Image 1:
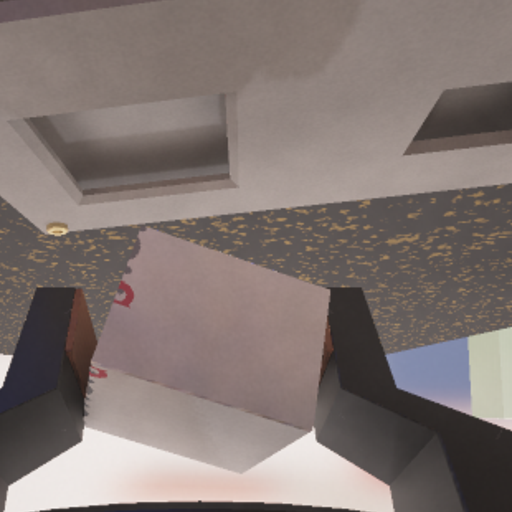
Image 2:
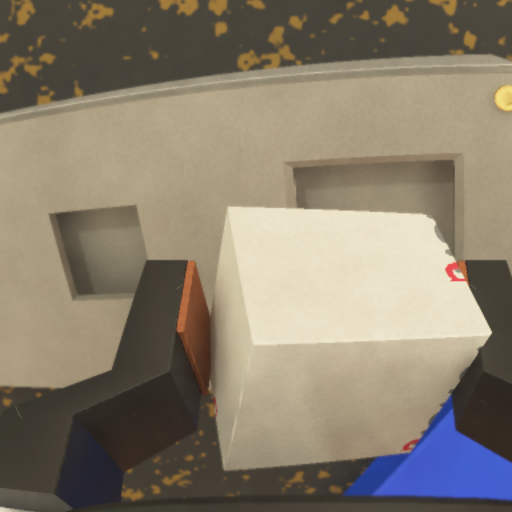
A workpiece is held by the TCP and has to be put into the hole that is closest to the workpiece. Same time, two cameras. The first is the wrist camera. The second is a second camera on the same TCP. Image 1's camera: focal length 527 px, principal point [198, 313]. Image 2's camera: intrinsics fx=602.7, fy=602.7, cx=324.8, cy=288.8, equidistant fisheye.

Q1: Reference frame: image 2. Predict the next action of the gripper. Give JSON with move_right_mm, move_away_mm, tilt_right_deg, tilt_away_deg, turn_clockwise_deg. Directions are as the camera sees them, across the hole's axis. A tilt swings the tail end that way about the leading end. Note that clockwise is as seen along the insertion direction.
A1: {"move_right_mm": 12.9, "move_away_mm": 3.0, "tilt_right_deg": -19, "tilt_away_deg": -19, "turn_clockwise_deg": -17}
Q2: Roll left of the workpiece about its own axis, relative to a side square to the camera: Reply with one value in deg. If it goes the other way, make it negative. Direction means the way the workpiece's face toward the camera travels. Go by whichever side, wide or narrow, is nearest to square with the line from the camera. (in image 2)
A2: -24
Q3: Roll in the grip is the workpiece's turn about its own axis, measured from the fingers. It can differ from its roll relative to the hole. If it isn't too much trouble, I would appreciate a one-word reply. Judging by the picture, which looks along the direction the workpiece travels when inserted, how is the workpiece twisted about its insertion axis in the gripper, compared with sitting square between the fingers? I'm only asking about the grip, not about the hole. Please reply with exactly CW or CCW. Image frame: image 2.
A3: CW
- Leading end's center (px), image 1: [212, 303]
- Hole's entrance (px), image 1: [142, 159]
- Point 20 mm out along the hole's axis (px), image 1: [148, 248]
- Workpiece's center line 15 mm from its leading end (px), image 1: [196, 365]
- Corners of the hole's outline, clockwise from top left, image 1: [21, 124], [225, 99], [231, 185], [83, 201]
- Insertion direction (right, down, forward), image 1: [-0.08, -0.98, 0.17]
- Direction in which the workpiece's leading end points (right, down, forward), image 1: [0.23, -0.84, 0.50]
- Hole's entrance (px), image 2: [377, 240]
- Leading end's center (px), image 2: [311, 284]
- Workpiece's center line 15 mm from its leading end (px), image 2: [329, 346]
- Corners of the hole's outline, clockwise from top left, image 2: [291, 169], [455, 161], [454, 305], [307, 311]
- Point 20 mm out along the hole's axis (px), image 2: [377, 277]
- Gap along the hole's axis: 32 mm
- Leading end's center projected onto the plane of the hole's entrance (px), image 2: [325, 222]
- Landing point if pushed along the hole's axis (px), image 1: [199, 163]
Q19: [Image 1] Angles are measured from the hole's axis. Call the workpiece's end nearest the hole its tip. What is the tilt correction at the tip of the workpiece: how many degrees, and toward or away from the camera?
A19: 21° toward the camera
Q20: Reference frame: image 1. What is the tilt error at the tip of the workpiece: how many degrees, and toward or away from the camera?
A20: 21° away from the camera
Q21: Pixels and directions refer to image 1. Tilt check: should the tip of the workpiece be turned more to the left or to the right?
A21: left
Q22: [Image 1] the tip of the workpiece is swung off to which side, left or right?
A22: right
